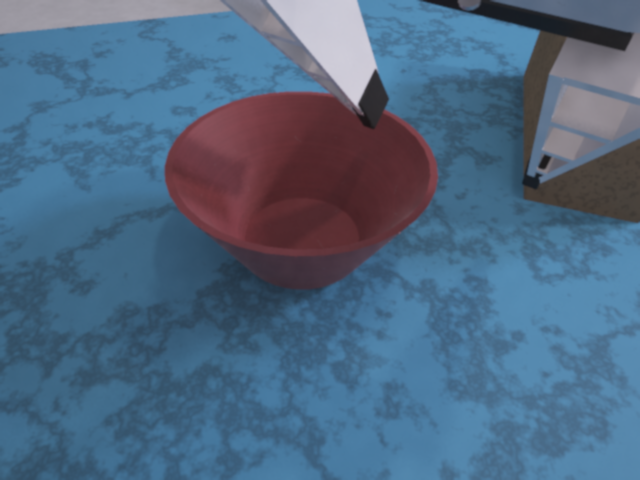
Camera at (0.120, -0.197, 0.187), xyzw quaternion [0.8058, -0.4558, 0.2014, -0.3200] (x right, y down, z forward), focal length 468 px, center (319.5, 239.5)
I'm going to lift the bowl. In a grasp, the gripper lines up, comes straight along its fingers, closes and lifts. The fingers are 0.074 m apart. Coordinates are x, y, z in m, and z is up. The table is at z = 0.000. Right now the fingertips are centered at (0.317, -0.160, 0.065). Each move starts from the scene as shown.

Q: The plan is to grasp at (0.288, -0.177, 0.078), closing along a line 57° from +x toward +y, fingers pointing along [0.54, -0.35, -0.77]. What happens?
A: The fingers miss it, and close on air.

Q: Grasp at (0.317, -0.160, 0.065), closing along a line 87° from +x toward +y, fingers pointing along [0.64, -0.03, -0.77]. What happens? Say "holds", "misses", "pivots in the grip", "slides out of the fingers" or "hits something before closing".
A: misses
